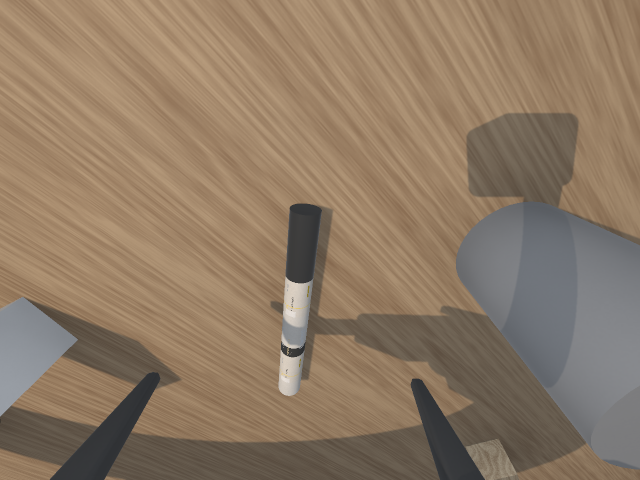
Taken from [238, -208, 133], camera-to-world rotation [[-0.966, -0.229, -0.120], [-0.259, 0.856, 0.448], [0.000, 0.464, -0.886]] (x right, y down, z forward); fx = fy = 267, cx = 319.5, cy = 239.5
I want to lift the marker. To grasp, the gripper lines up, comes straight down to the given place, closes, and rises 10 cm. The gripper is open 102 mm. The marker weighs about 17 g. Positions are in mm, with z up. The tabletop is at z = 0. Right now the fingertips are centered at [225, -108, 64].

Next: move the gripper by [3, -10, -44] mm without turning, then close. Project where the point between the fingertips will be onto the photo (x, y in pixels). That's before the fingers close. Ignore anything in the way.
[294, 289]

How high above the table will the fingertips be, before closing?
20 mm

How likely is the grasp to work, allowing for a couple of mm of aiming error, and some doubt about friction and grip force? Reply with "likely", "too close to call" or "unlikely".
unlikely
